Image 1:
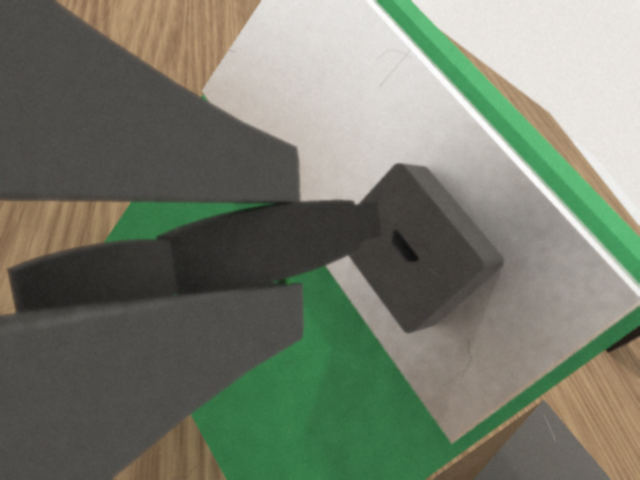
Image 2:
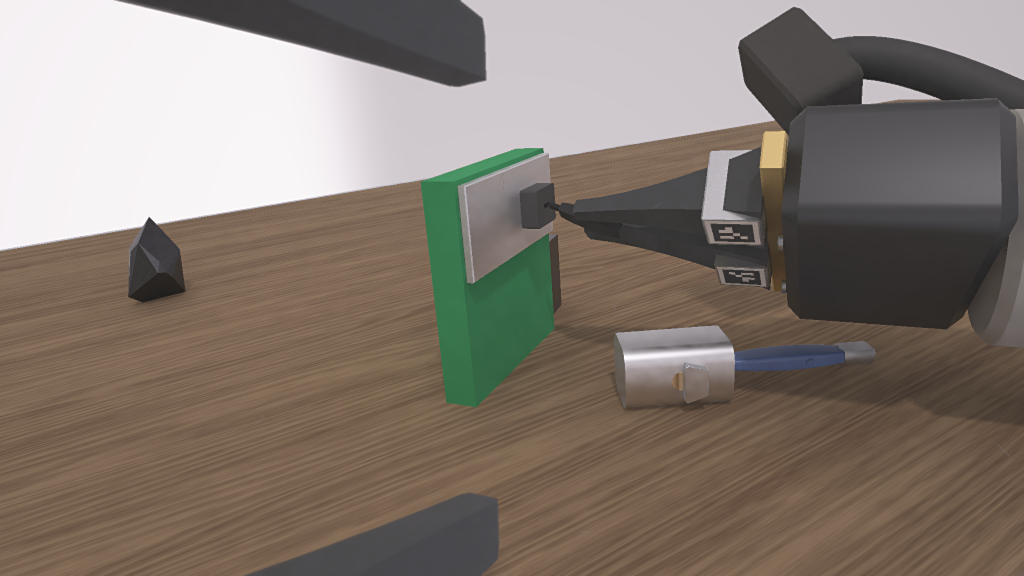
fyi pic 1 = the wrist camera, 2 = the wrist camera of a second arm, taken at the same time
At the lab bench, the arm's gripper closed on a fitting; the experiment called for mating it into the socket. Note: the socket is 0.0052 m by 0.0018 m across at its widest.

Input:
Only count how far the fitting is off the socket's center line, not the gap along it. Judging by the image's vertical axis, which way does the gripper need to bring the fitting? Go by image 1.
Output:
Down
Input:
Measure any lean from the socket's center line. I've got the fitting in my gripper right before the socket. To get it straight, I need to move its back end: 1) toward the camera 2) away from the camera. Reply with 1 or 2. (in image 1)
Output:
1
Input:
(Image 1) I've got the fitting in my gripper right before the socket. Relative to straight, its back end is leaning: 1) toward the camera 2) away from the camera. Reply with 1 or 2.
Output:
2
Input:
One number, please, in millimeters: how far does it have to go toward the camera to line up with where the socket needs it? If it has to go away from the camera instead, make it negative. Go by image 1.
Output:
+1.8 mm
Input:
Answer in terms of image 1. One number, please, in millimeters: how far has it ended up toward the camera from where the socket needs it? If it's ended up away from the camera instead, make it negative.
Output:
-1.8 mm
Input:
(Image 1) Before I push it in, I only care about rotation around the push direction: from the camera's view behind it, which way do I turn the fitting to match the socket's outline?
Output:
Counterclockwise
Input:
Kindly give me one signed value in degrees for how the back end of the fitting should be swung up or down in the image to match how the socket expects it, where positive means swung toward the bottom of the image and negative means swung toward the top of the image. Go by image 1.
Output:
-8°
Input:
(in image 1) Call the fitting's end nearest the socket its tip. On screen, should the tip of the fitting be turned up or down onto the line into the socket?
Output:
down
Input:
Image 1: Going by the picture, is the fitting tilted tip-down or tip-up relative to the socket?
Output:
tip-up
